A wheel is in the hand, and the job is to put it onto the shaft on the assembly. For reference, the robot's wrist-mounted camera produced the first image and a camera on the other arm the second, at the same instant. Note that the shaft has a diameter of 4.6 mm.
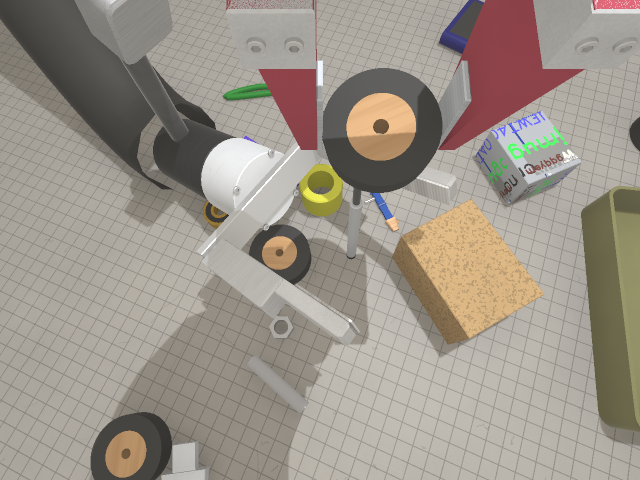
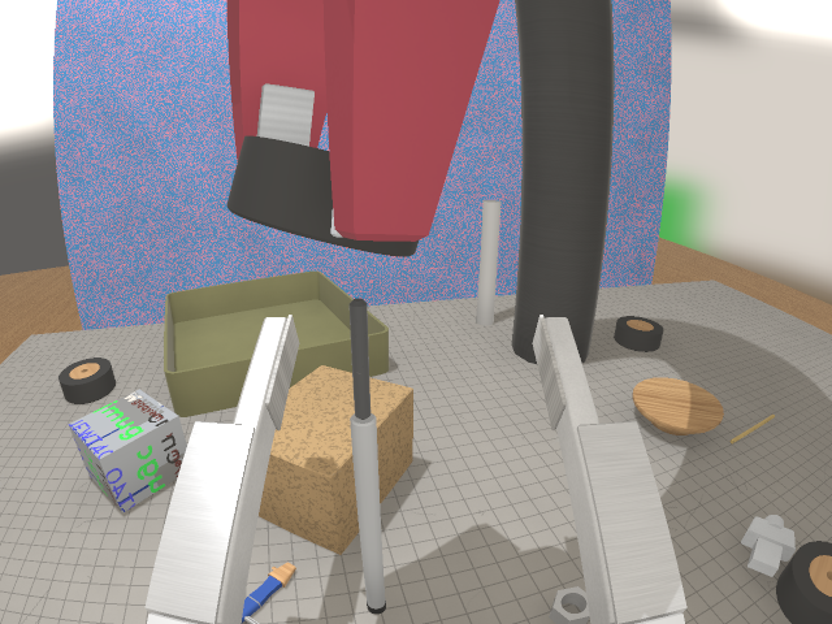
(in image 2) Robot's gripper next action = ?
Tilt the wheel's top 16.8° left and 5.5° toward the camera, pivoting on its leading end. Move the wheel 8.6 mm right and 4.3 mm toward the camera. Then guide it straight on.
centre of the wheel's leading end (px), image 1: (378, 140)
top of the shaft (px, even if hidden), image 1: (359, 171)
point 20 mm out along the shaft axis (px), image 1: (361, 147)
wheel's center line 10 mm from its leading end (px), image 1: (379, 132)
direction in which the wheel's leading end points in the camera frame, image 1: [0.10, 0.04, 0.99]
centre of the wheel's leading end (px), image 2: (320, 229)
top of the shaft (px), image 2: (358, 299)
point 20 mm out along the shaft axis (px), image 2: (356, 220)
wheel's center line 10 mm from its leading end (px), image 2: (331, 190)
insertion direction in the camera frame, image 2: [-0.01, 0.93, 0.36]
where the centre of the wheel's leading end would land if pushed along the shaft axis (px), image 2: (323, 295)
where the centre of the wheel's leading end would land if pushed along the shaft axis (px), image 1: (375, 160)
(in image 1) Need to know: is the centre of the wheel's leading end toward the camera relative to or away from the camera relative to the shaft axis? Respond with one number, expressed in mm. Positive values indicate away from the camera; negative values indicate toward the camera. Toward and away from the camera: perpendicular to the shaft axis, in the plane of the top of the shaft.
6.8
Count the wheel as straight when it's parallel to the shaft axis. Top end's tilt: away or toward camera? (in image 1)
toward
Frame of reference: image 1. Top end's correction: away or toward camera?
away
